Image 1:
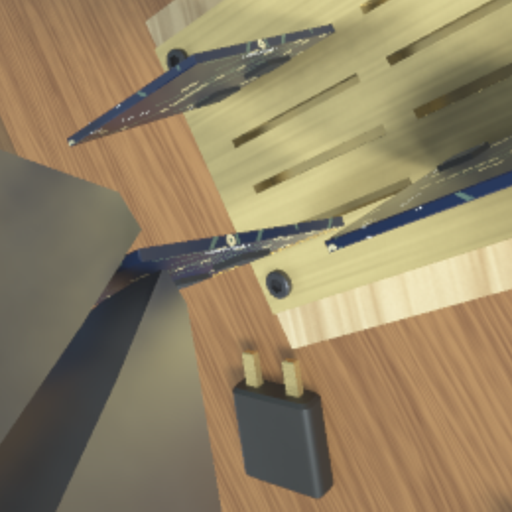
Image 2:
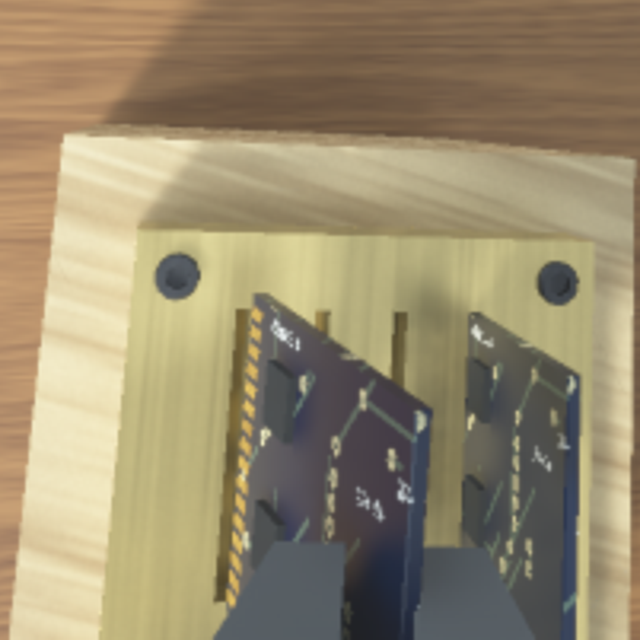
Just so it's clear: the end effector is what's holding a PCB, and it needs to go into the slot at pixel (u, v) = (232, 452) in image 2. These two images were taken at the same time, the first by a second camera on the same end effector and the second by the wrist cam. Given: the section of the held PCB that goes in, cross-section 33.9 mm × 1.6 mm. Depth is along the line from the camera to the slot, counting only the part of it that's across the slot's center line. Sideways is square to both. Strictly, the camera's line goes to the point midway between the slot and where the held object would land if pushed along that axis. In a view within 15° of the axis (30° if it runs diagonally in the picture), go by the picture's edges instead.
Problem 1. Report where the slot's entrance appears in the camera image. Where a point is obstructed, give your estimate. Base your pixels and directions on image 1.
(339, 211)
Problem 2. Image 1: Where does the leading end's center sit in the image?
(268, 250)
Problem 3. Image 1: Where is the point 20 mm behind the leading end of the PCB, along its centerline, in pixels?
(190, 265)
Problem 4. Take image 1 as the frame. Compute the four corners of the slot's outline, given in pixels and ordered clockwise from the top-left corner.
(273, 232), (409, 176), (414, 186), (277, 241)
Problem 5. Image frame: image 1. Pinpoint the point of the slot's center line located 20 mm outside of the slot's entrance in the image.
(280, 247)
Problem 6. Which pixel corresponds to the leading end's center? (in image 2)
(246, 448)
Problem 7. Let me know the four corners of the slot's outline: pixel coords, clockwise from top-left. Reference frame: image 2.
(236, 309), (251, 309), (229, 602), (213, 602)
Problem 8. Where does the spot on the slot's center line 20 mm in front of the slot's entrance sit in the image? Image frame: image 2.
(245, 501)
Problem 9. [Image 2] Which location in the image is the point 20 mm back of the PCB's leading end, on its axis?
(304, 514)
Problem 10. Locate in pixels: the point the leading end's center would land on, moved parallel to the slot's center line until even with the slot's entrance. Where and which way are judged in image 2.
(235, 411)
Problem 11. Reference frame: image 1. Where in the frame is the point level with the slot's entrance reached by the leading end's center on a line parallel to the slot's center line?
(320, 219)
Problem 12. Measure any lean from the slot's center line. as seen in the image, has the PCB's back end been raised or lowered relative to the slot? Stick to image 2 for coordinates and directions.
it's been lowered.
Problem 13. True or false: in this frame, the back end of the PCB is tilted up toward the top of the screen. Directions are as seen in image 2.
False
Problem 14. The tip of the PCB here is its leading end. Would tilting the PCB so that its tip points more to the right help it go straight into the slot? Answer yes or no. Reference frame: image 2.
yes
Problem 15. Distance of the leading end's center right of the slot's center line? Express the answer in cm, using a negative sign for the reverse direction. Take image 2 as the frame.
0.02
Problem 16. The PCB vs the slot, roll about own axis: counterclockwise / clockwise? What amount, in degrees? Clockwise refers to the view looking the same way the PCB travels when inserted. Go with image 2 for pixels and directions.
0.0 degrees
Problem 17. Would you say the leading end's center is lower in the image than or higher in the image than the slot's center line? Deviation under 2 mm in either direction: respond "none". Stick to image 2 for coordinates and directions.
higher
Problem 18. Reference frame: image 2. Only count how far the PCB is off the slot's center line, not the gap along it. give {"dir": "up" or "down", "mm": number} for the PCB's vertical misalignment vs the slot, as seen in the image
{"dir": "up", "mm": 4.9}
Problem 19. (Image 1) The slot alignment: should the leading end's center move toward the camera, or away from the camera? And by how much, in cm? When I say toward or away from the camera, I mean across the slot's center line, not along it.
toward, 0.48 cm
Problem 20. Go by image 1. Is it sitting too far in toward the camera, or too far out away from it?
Too far out away from it
